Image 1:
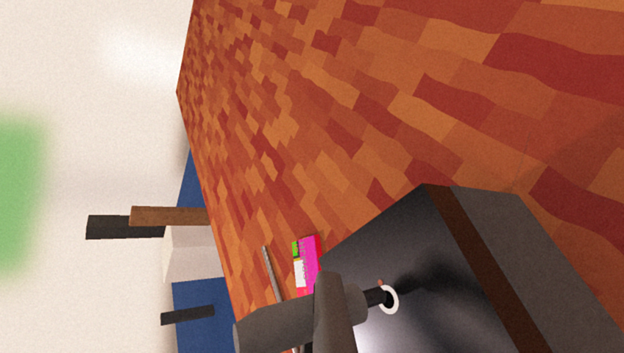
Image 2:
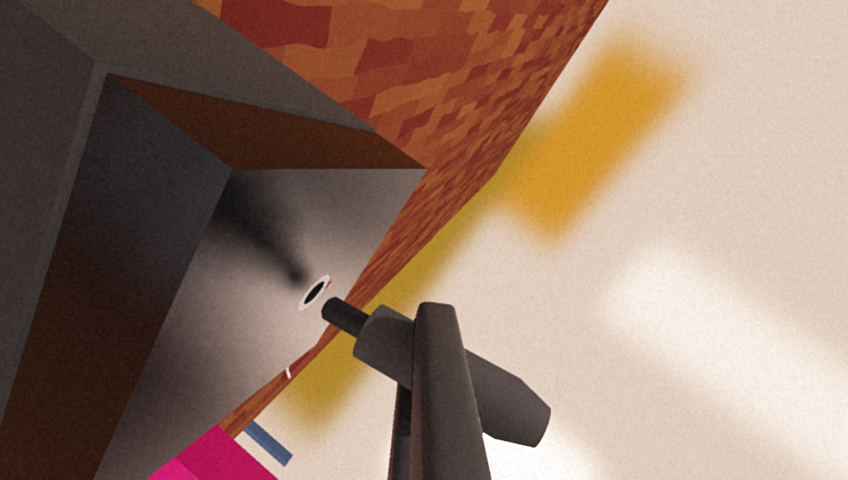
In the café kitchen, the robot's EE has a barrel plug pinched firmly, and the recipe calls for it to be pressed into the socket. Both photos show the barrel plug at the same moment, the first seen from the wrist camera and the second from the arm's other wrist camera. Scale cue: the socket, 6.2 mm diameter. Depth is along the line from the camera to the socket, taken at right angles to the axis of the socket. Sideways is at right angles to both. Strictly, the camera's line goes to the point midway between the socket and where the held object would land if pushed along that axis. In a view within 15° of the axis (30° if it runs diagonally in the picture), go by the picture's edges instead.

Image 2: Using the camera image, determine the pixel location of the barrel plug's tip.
(326, 306)
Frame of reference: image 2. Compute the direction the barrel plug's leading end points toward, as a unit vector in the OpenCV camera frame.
[-0.88, -0.42, 0.22]
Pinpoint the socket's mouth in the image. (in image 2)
(314, 292)
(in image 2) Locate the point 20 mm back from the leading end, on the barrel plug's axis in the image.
(406, 351)
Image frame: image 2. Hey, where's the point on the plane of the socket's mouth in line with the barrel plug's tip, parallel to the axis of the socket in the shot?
(314, 296)
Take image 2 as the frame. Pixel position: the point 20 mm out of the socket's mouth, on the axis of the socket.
(387, 351)
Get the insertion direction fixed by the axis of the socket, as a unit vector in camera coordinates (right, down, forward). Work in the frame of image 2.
[-0.80, -0.59, 0.13]
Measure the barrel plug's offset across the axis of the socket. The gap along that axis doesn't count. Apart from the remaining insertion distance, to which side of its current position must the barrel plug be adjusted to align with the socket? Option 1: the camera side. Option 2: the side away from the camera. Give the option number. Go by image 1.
2
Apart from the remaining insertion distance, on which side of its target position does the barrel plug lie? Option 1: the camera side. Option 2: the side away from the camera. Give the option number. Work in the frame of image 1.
1
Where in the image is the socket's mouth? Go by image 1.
(387, 299)
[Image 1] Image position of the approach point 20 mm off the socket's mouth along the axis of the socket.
(344, 309)
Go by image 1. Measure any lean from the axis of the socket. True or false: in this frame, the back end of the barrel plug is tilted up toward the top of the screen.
False
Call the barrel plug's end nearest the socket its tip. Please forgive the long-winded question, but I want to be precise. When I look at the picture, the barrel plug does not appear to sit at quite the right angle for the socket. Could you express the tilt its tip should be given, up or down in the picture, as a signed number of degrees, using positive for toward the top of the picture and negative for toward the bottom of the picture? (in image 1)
-4°
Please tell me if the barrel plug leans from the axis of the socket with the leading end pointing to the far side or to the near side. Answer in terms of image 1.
Near side
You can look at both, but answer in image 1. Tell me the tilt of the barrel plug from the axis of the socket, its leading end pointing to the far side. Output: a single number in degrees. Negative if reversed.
-11
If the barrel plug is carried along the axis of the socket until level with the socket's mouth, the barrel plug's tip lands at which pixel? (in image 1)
(389, 292)
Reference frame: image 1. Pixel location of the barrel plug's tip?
(382, 294)
